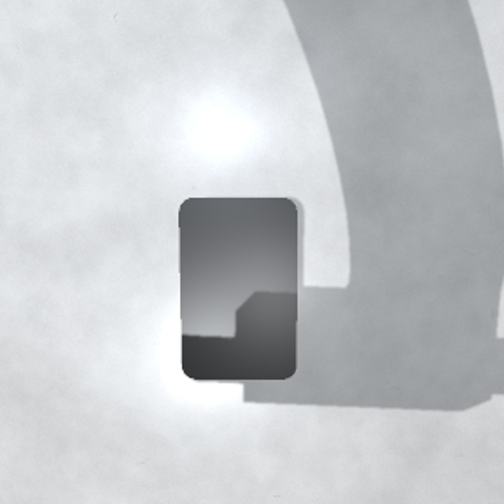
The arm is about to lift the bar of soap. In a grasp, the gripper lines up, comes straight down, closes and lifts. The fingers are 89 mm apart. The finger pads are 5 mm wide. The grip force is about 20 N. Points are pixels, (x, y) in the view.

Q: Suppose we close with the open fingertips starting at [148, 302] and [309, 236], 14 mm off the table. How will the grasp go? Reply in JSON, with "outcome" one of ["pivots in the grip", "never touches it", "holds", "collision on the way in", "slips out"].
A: {"outcome": "holds"}
